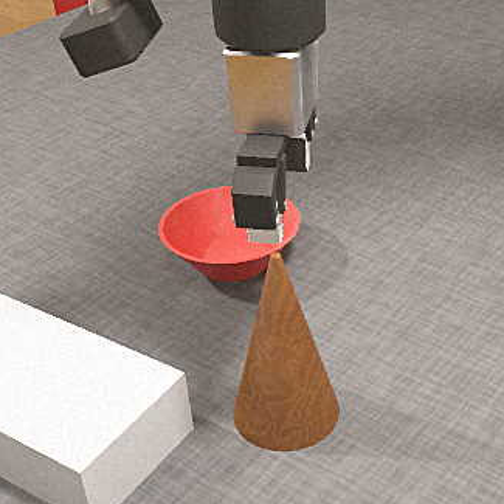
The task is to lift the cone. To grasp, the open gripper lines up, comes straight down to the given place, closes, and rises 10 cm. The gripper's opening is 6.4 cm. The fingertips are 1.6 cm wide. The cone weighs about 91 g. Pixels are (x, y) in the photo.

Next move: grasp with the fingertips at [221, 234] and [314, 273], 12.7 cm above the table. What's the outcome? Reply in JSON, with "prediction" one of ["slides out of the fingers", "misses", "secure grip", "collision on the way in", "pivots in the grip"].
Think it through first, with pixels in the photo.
Way in: clear.
Between the pads: nothing. They close 0.7 cm short of it.
Answer: {"prediction": "misses"}
